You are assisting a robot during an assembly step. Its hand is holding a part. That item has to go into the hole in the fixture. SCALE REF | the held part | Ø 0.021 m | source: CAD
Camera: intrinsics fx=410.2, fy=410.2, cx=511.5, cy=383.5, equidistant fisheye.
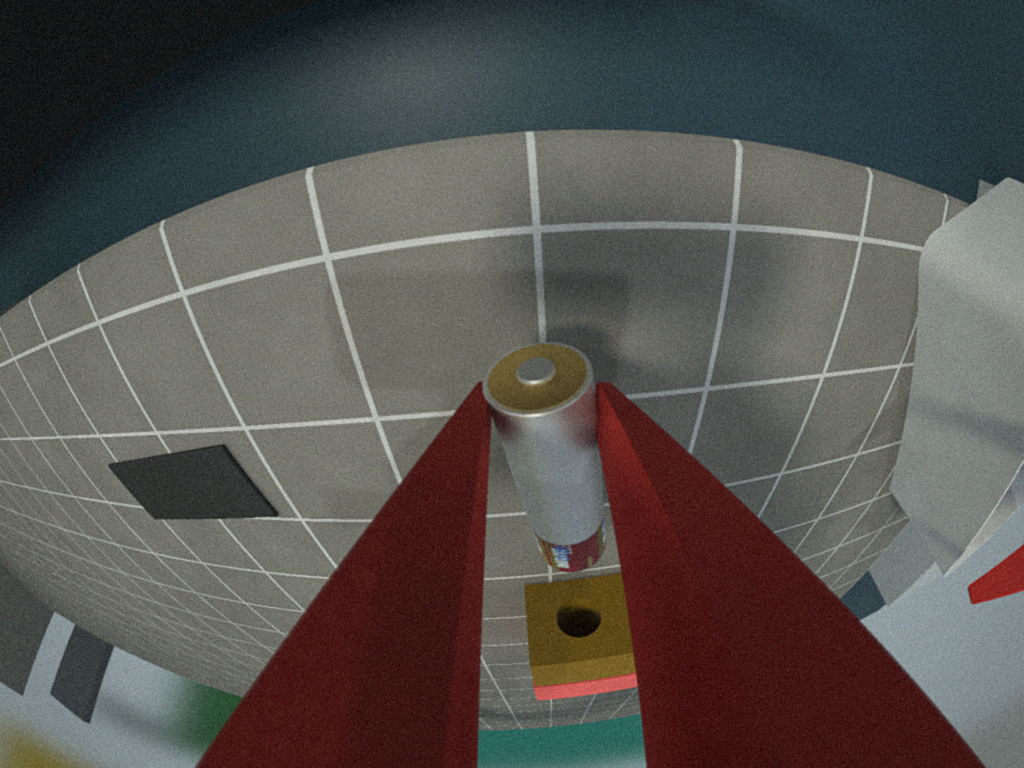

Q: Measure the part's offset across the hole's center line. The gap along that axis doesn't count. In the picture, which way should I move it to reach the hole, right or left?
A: right

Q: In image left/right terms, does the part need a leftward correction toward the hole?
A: No

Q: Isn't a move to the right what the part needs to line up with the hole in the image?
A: Yes

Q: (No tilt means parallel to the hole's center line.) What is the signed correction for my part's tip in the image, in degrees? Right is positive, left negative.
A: -5.2°

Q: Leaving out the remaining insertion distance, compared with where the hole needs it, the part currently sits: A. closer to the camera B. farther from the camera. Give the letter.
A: A

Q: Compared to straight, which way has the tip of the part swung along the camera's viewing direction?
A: Away from the camera
